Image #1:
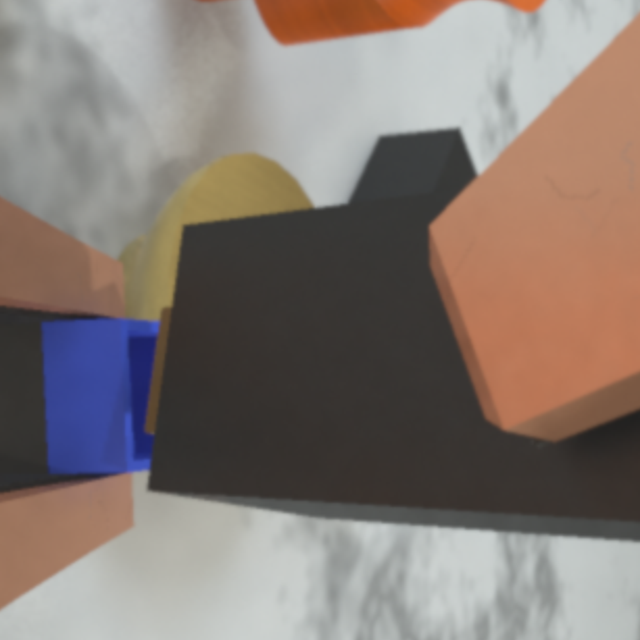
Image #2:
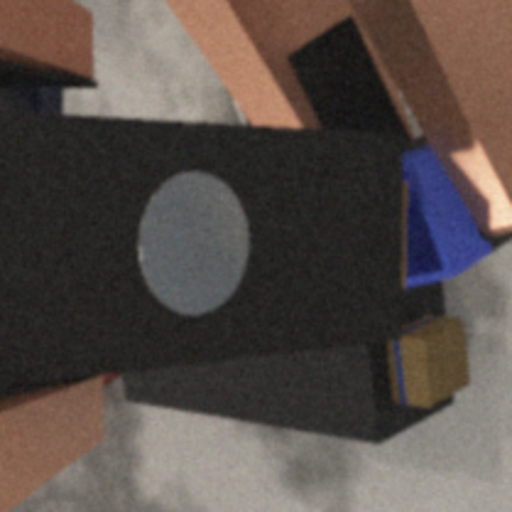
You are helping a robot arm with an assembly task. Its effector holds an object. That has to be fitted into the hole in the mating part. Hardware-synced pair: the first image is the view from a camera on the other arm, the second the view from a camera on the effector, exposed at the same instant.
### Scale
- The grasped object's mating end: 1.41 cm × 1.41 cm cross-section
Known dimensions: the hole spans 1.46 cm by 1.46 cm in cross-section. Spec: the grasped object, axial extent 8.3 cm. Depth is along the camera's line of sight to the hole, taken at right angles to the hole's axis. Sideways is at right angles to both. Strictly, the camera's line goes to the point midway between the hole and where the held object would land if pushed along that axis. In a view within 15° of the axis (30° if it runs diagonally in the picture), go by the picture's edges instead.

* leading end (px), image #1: [198, 382]
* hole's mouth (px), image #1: [165, 394]
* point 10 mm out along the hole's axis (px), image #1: [242, 392]
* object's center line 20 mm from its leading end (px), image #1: [328, 380]
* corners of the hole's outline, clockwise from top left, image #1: [127, 330], [194, 334], [199, 453], [133, 460]
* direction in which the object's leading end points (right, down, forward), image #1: [-0.81, -0.03, 0.59]
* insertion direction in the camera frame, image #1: [-0.95, 0.01, 0.30]
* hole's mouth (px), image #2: [386, 230]
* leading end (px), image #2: [369, 232]
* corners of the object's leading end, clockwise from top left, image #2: [334, 182], [407, 183], [406, 284], [333, 279]
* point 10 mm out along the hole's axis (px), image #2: [344, 254]
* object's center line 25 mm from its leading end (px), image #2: [232, 236]
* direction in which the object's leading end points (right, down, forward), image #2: [0.62, -0.05, 0.78]
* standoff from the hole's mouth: 5 mm
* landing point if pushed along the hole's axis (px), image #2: [390, 220]
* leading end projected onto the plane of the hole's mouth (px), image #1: [159, 383]

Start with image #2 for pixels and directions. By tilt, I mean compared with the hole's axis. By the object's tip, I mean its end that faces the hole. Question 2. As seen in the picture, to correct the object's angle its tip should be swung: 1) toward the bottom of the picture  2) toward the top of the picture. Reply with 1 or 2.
2

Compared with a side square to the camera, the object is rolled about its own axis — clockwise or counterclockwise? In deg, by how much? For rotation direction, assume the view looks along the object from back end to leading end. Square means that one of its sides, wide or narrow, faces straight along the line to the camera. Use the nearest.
2.9° clockwise

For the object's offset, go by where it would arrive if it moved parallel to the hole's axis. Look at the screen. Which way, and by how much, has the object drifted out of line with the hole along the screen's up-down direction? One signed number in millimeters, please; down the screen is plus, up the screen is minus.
-1 mm

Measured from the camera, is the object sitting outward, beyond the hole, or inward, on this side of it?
Inward

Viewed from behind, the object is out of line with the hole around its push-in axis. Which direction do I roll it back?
Counterclockwise

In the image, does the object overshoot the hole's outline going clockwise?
Yes.
